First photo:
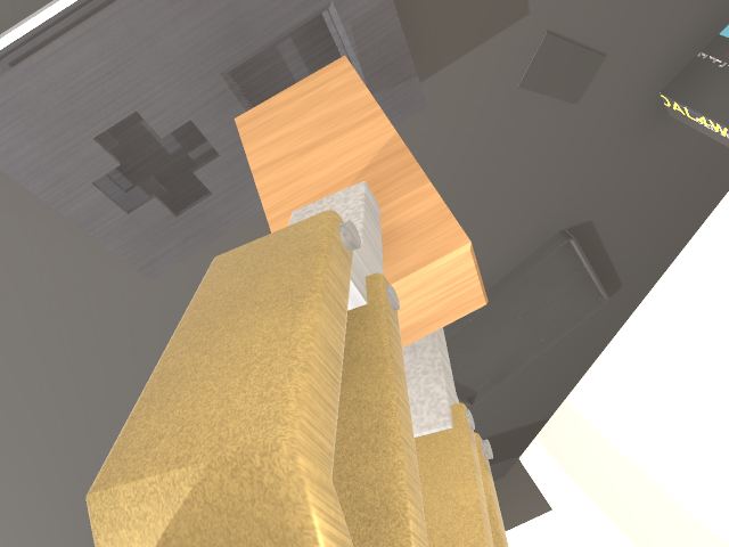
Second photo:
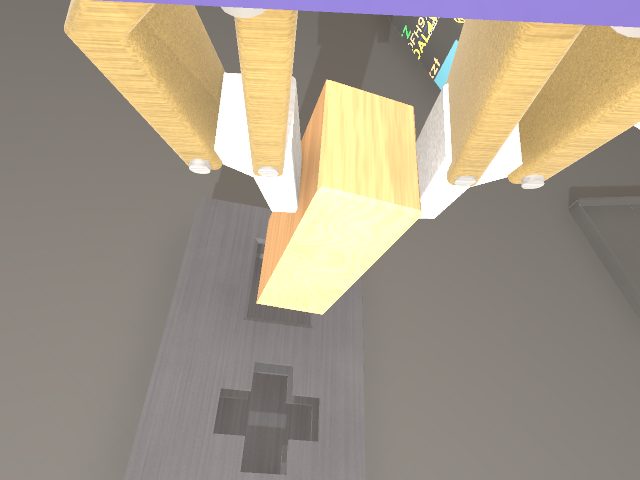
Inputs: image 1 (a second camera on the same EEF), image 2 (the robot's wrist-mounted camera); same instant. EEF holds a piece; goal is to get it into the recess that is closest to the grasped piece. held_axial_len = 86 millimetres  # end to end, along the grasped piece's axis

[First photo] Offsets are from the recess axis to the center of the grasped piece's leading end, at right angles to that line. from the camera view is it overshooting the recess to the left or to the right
to the left
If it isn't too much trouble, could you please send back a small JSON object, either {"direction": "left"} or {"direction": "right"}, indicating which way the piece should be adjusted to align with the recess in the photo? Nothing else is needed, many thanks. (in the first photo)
{"direction": "right"}
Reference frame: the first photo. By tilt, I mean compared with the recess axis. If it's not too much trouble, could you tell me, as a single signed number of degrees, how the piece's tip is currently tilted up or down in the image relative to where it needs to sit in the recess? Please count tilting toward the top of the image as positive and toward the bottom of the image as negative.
+6°
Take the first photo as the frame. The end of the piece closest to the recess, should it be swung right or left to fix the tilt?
It should be swung left.
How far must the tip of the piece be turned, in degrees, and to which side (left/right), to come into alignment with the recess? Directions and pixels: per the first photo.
3 degrees, left
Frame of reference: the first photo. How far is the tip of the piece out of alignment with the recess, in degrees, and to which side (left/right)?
3 degrees, right
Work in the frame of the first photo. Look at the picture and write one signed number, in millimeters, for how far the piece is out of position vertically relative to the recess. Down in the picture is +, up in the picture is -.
+3.4 mm
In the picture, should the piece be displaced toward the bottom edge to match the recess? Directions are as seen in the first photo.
No
